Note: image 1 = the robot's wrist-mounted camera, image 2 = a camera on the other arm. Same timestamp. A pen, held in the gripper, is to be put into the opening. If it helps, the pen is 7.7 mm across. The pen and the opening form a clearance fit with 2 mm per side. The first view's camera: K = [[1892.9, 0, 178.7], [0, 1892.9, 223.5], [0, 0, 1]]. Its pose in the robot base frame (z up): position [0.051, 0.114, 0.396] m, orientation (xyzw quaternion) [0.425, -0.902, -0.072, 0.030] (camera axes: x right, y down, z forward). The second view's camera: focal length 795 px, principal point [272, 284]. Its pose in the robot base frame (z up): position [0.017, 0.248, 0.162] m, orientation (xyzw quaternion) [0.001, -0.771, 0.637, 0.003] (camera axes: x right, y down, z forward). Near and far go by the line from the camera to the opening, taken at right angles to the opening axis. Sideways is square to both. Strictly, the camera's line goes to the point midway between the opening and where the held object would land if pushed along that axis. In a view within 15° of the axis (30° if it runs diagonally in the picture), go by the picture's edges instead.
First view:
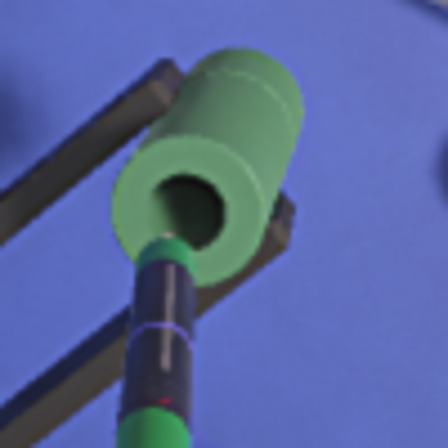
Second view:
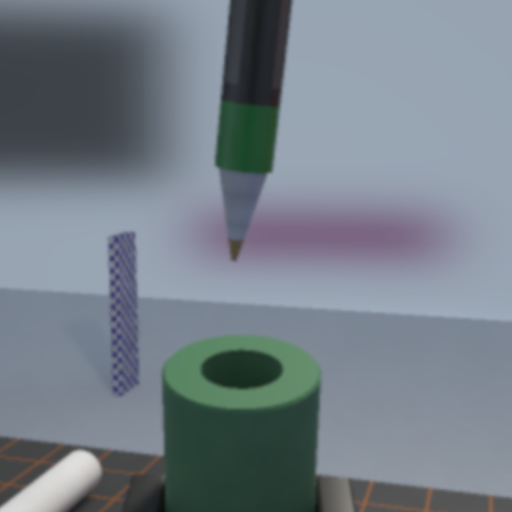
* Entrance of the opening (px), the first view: [186, 212]
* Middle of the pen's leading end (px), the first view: [168, 235]
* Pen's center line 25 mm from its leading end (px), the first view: [163, 298]
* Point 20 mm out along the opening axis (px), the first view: [164, 255]
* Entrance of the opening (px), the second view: [241, 368]
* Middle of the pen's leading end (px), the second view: [233, 260]
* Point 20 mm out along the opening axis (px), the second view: [242, 233]
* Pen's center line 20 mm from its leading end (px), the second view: [249, 109]
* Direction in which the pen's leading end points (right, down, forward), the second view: [-0.12, 0.95, 0.29]
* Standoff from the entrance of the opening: 15.9 mm
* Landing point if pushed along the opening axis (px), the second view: [233, 365]
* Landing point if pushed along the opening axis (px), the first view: [185, 202]
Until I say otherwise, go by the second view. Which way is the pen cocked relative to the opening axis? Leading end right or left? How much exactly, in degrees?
5.6° left
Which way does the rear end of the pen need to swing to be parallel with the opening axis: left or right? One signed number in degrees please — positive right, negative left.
-5.6
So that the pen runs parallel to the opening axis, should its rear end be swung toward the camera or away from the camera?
Toward
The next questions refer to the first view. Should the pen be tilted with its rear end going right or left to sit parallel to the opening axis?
Left
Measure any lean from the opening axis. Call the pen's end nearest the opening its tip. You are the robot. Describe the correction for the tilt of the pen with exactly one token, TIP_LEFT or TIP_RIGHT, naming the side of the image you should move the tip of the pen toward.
TIP_RIGHT
